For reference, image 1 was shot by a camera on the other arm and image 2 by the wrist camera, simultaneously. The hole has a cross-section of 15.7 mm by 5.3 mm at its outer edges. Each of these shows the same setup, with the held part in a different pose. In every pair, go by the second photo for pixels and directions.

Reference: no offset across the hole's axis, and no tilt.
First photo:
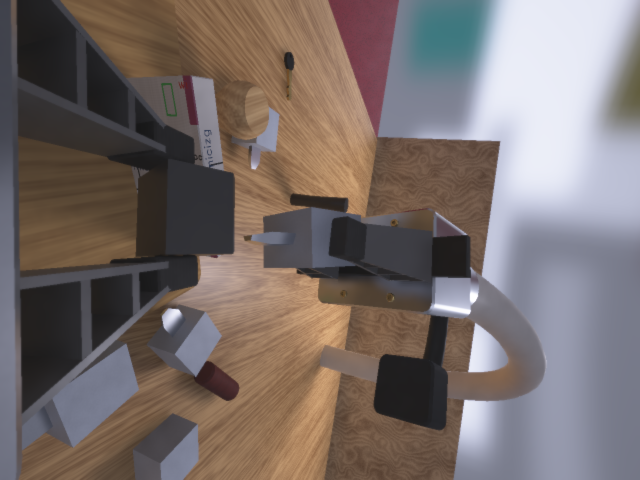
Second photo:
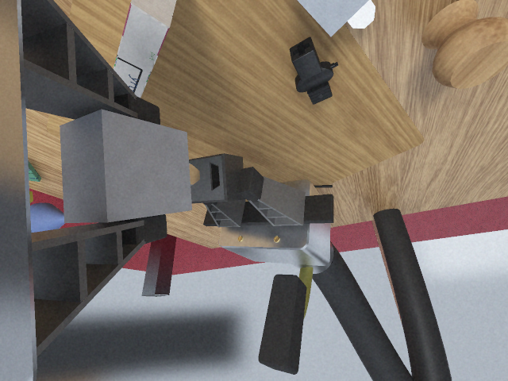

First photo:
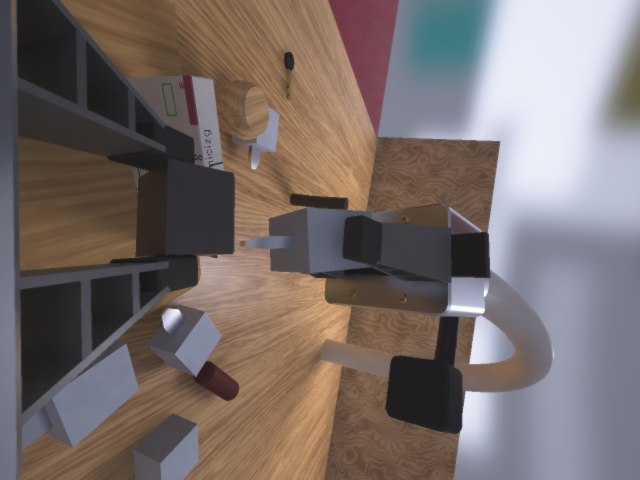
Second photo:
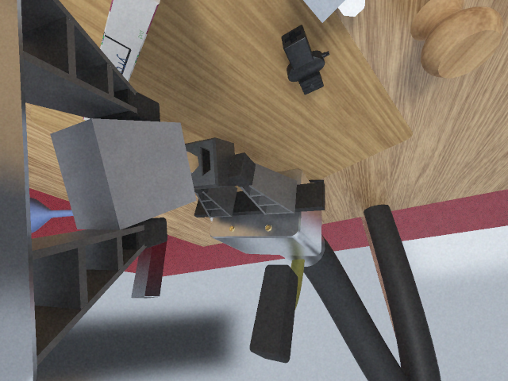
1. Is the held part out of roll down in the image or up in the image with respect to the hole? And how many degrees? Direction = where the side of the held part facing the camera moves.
0°
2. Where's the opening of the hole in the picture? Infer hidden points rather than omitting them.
[205, 160]
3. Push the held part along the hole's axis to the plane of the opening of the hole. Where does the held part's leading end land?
[209, 162]
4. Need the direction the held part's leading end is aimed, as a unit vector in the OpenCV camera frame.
[0.44, -0.20, 0.88]

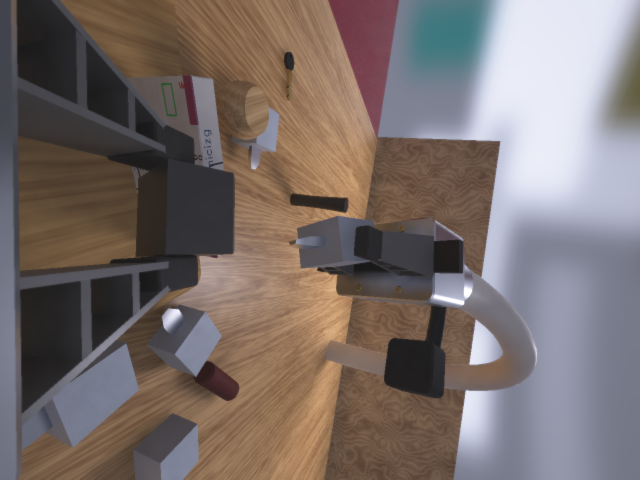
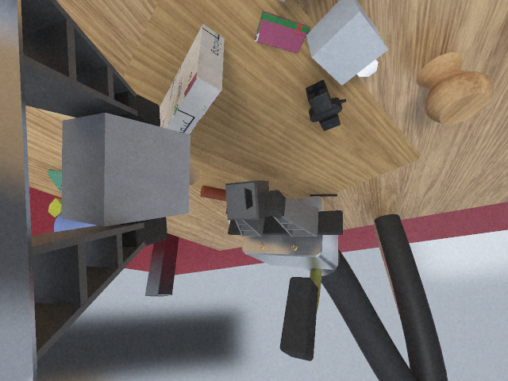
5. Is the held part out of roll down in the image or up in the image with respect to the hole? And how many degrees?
down, 7°
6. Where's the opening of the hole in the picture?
[248, 198]
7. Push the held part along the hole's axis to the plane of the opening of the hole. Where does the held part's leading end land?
[246, 177]
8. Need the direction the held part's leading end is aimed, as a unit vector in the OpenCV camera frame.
[0.46, -0.01, 0.89]

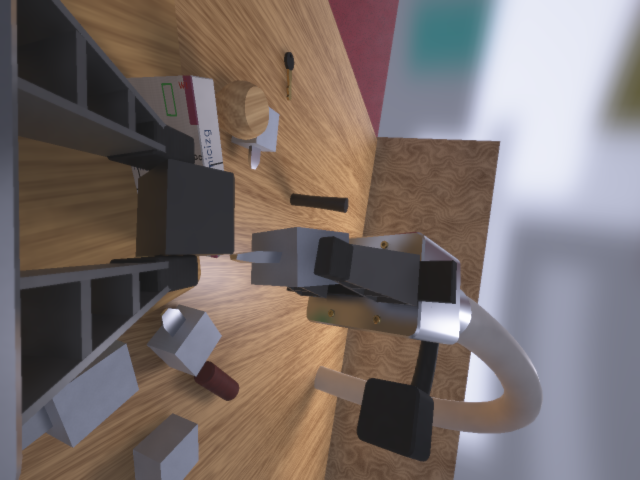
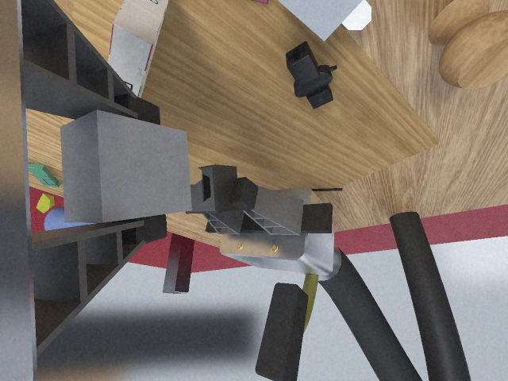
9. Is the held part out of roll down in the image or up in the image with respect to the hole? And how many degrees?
0°
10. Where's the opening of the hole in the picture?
[206, 187]
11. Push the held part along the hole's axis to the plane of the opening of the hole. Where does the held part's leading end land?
[215, 175]
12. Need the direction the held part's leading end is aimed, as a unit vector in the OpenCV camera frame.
[0.51, -0.01, 0.86]
